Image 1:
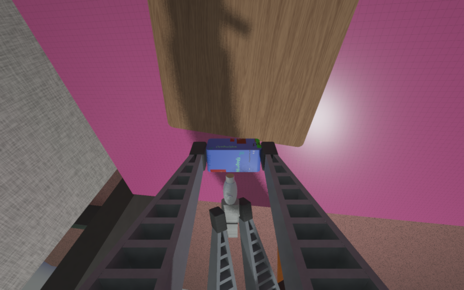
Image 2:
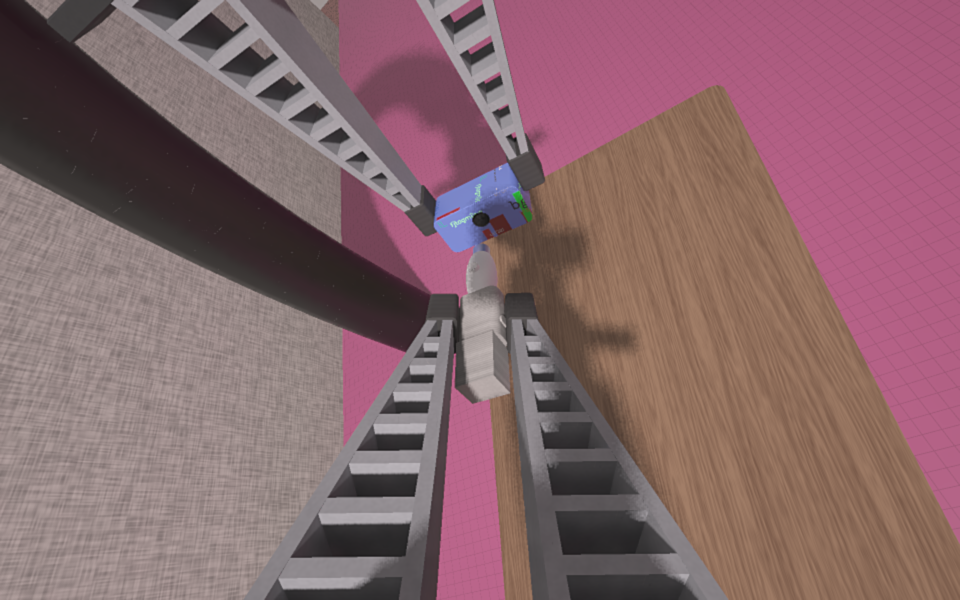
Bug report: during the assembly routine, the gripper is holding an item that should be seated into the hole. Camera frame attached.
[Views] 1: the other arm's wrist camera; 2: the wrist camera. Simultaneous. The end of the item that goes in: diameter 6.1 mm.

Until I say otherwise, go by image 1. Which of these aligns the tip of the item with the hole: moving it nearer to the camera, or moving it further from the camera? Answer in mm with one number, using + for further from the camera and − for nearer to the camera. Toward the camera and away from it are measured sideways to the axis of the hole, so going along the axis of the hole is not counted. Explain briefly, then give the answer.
Image 1: leading end at x=230, y=175, hole at x=233, y=166
Image 2: leading end at x=481, y=249, hole at x=480, y=219
Let g be the gap along the axis, d the offset away from image 1's camera, and s the offset to the right in image 1
s ≈ -2.4 mm
In image 1 it looks 6.7 mm out along the axis: 0.84 g - 0.54 d - 0.01 s = 6.7
In image 2 it looks 10.5 mm out along the axis: 0.59 g + 0.72 d - 0.37 s = 10.5
Solving: g = 10.8 mm, d = 4.5 mm
Final answer: -4.5
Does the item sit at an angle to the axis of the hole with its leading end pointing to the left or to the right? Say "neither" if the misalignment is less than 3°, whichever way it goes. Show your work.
Leading end at x=230, y=175
50 mm back along its center line: x=230, y=226
If it were straight, that would be at x=230, y=226
The difference has a component of 0.2 px to the left
At about 1.22 px/mm, that's 0.2 / 1.22 = 0.2 mm
Its back end leans asin(0.2 / 50) = 0° that way
Final answer: neither
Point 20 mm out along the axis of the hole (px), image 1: x=233, y=189
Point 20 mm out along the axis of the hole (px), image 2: x=481, y=255
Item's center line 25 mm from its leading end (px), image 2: x=481, y=301
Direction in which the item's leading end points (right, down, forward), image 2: [-0.01, -0.73, 0.68]
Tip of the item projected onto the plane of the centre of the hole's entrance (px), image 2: x=481, y=231
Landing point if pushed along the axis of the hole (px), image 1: x=230, y=162
